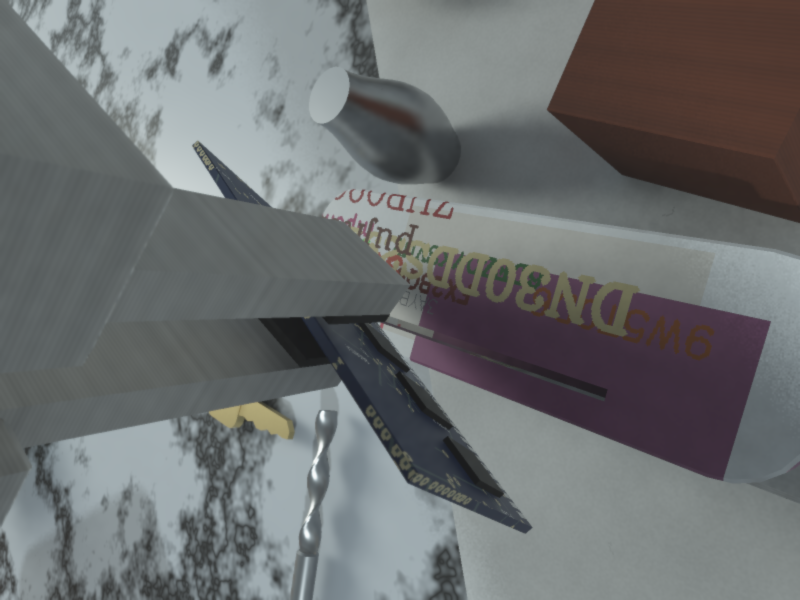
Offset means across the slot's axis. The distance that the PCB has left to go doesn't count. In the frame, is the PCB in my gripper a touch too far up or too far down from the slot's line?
down
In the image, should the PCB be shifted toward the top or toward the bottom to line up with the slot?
Toward the top
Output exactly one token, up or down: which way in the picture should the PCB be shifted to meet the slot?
up
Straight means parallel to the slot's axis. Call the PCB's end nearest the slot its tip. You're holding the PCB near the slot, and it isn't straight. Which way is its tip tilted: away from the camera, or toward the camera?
away
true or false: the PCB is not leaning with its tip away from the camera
false
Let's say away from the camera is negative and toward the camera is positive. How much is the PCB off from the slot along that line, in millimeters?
+0.7 mm
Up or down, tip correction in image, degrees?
Up 17°
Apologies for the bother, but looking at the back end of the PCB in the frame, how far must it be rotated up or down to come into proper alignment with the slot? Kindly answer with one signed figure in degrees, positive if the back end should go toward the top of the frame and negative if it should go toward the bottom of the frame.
-17°
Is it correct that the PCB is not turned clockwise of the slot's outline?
No
